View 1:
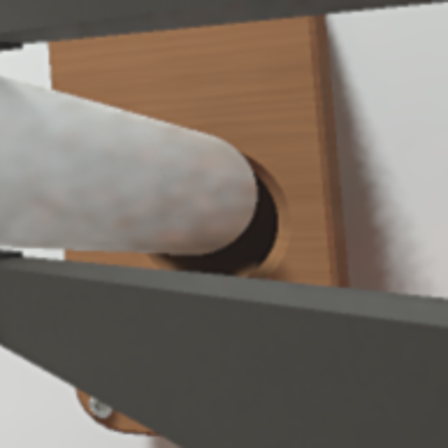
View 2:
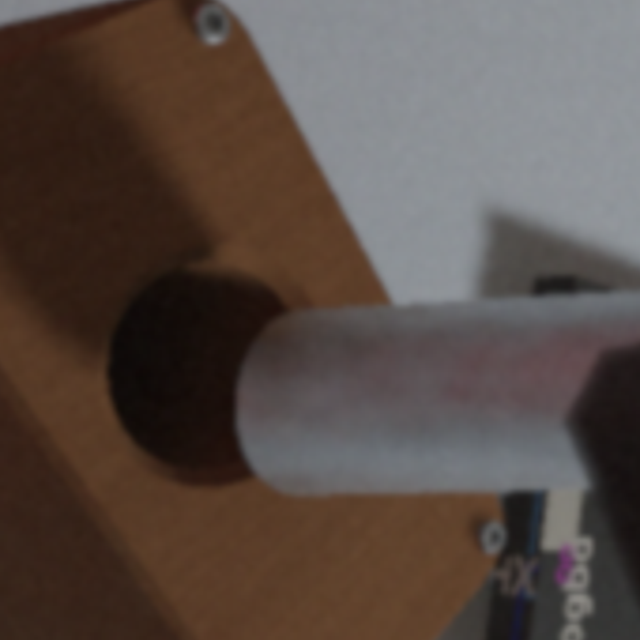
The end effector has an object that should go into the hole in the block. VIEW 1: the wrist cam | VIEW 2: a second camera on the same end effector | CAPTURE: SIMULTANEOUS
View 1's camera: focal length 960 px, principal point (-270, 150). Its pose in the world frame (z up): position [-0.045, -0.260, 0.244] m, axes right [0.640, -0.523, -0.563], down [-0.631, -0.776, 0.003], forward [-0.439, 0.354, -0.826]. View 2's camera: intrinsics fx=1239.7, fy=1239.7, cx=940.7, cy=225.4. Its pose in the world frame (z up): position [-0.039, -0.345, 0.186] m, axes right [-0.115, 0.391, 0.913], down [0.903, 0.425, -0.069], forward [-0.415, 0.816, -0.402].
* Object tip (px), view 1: (190, 193)
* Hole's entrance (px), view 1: (202, 221)
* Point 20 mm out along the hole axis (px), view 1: (182, 228)
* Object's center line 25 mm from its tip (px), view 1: (131, 184)
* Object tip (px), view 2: (306, 401)
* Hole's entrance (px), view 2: (222, 364)
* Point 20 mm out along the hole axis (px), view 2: (345, 360)
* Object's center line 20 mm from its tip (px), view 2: (461, 395)
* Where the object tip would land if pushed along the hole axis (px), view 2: (245, 402)
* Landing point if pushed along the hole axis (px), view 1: (199, 191)

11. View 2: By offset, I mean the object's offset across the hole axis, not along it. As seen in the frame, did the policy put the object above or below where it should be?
Below

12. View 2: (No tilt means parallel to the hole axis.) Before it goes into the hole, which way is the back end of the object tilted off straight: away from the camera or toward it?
The back end is tilted 12° away from the camera.

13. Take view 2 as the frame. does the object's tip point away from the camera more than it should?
no

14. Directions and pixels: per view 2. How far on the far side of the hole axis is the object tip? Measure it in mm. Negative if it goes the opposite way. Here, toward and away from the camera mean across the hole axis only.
3.1

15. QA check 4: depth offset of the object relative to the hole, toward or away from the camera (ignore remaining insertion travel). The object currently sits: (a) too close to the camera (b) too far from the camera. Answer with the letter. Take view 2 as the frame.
b
